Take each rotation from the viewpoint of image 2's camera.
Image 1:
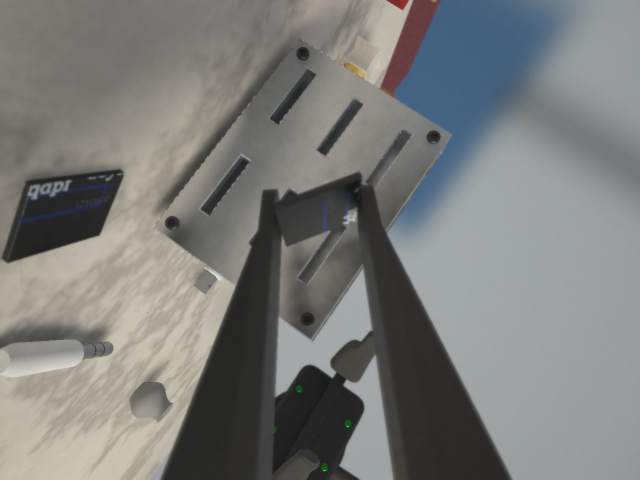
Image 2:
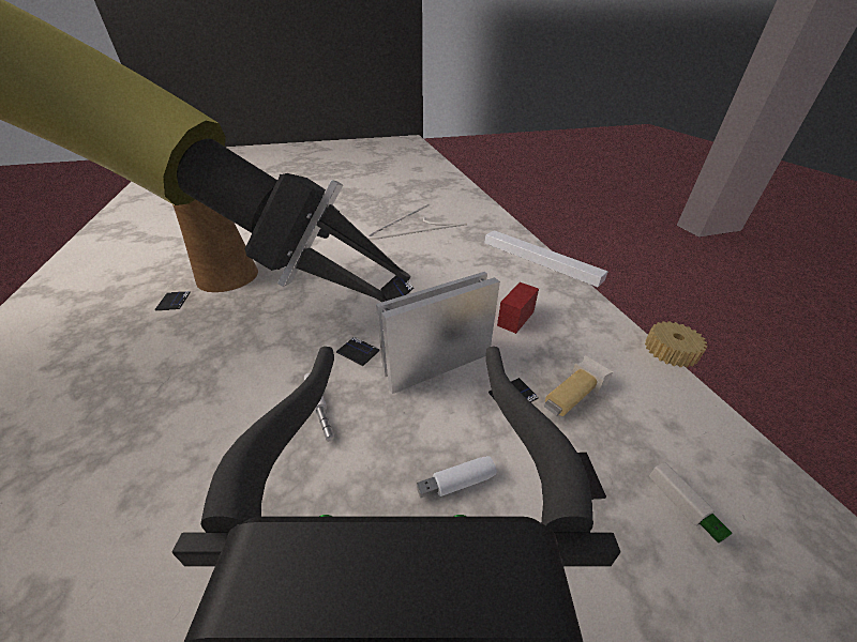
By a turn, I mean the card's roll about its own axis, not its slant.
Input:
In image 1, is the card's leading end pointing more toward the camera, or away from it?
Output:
away
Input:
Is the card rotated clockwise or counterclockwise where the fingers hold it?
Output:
clockwise
